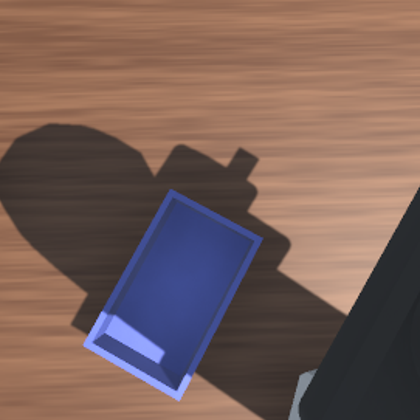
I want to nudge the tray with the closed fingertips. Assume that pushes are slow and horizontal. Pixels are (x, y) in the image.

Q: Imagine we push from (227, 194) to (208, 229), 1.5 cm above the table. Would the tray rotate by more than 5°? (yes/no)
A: no
